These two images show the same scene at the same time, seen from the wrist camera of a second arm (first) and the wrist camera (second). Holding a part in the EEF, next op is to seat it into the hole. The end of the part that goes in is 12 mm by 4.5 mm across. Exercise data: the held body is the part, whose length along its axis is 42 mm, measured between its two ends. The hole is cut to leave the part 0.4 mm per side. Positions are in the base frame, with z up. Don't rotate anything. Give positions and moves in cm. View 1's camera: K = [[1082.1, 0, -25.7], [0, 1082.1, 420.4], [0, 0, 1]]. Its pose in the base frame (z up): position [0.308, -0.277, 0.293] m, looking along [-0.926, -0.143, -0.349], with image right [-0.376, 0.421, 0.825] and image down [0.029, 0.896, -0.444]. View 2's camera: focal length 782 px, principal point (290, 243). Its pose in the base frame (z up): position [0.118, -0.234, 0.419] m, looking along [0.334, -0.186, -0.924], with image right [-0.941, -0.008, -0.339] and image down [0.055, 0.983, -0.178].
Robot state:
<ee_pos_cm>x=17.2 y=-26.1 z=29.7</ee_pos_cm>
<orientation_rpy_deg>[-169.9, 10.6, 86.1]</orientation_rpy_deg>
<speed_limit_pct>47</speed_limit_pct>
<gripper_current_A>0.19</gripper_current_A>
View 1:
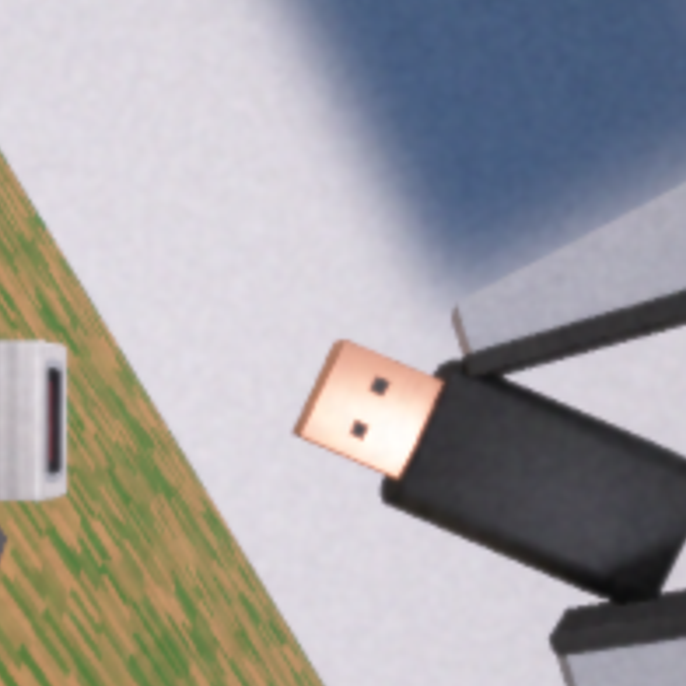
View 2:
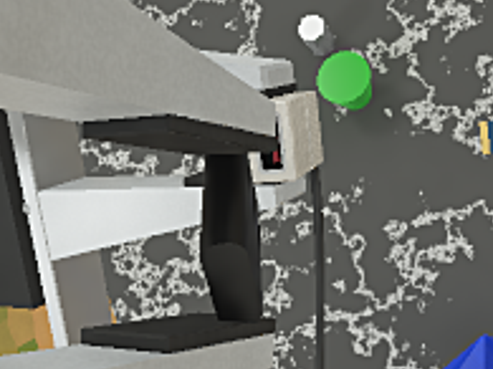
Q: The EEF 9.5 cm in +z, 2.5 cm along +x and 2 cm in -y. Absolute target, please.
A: x=19.7 y=-28.1 z=39.2
